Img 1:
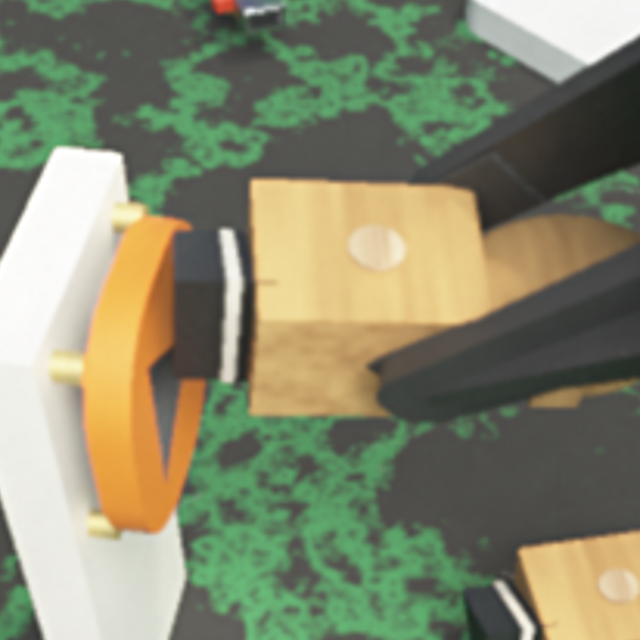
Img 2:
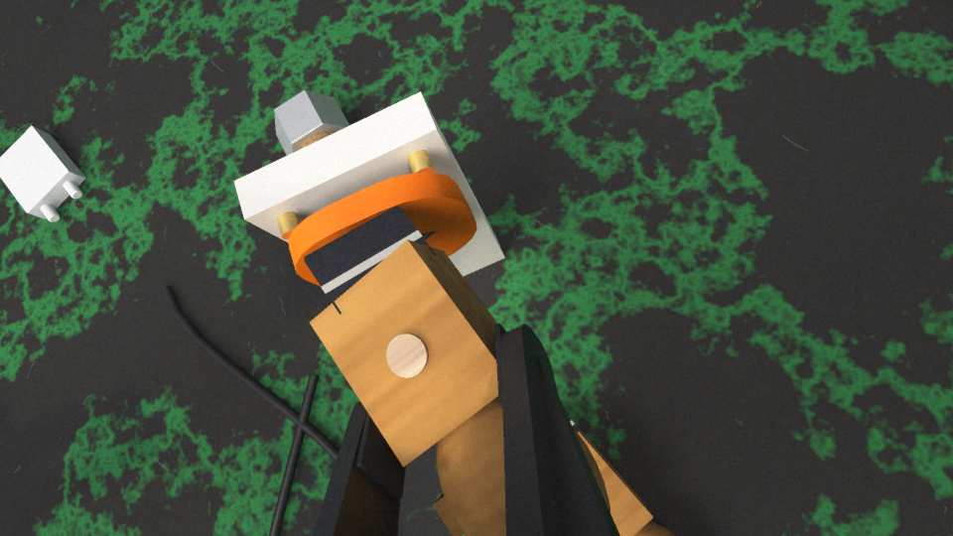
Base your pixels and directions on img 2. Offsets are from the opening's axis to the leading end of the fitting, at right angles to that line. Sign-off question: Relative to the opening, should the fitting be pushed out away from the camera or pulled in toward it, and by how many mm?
Out away from the camera, 21.1 mm
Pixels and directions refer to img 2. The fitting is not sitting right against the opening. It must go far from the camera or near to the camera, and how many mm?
Far from the camera, by 21.1 mm.
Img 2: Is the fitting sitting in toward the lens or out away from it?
in
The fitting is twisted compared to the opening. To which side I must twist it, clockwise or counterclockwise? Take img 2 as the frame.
Clockwise
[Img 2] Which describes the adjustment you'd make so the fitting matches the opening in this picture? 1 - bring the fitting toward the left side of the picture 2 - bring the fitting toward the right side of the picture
2
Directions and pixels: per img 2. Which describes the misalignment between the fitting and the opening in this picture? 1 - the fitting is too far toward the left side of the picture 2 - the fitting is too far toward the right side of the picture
1
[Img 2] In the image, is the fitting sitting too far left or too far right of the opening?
Left
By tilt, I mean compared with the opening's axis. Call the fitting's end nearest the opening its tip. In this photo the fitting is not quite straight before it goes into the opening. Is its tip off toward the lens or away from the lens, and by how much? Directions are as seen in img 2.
Toward the lens, 2.0°
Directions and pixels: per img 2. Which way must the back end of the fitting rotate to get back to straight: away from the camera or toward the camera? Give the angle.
Toward the camera, 2.0°
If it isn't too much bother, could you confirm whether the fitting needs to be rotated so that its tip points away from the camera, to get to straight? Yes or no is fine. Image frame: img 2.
Yes
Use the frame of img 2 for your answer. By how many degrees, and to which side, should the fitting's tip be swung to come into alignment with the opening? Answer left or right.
15.0 degrees, right
